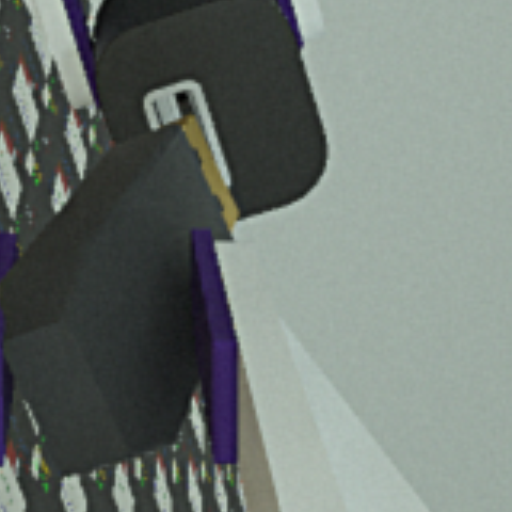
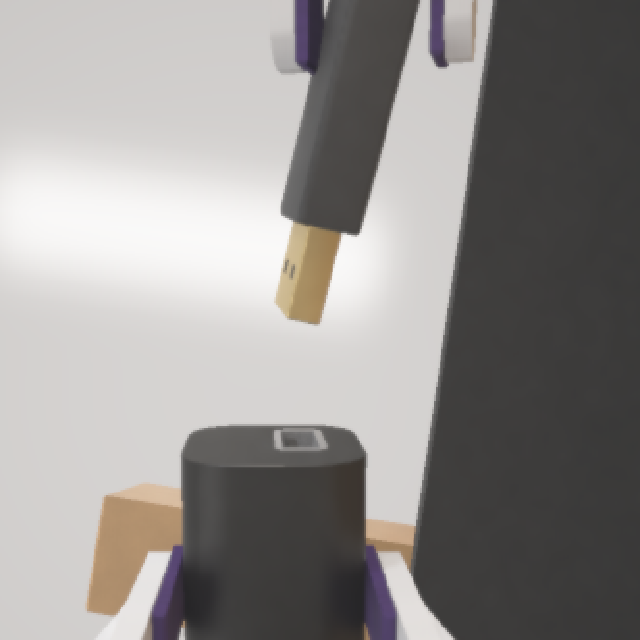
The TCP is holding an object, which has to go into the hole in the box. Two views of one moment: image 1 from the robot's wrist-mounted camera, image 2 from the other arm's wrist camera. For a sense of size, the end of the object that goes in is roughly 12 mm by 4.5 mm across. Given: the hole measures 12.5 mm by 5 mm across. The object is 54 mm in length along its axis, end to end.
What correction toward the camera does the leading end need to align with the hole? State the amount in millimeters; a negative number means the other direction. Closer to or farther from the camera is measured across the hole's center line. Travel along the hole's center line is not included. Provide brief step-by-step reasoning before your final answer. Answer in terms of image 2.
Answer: Image 2: leading end at (295, 313), hole at (299, 439)
Image 1: leading end at (197, 171), hole at (187, 142)
Let g be the gap along the axis, d the offset away from image 2's camera, and s the offset to the right in image 2
s ≈ -0.5 mm
In image 2 it looks 16.8 mm out along the axis: 0.98 g + 0.2 d = 16.8
In image 1 it looks 3.2 mm out along the axis: 0.32 g + 0.95 d + 0.03 s = 3.2
Solving: g = 17.7 mm, d = -2.6 mm
Final answer: -2.6

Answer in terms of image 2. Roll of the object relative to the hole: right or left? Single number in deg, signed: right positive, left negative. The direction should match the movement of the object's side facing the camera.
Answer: +8

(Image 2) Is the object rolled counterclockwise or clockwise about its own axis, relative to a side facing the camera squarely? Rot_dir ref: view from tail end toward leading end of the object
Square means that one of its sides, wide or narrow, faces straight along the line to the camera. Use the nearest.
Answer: counterclockwise

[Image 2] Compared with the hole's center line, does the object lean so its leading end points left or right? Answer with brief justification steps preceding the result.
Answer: Leading end at (295, 313)
30 mm back along its center line: (351, 83)
If it were straight, that would be at (295, 81)
The difference has a component of 55.9 px right
At about 7.86 px/mm, that's 55.9 / 7.86 = 7.1 mm
Its tail end leans asin(7.1 / 30) = 14° that way, so its leading end points left
Final answer: left

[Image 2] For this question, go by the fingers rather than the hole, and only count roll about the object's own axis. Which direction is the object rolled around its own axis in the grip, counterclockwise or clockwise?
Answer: counterclockwise

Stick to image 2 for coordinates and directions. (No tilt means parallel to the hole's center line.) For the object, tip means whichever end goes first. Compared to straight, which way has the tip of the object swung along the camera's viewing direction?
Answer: Away from the camera

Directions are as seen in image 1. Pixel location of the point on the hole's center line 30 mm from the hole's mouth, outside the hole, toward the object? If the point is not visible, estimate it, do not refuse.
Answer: (209, 238)

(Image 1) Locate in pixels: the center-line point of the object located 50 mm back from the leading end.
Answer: (77, 377)

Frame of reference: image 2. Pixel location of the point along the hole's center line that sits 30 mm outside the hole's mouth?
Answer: (298, 221)

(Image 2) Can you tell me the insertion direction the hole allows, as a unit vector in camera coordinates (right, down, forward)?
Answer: [0.01, 0.99, 0.14]

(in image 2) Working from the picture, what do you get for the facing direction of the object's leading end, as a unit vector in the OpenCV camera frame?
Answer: [-0.22, 0.95, 0.24]

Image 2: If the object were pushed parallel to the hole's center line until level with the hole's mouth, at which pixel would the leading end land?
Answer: (295, 443)

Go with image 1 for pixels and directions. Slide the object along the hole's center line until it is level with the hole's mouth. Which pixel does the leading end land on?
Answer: (185, 121)
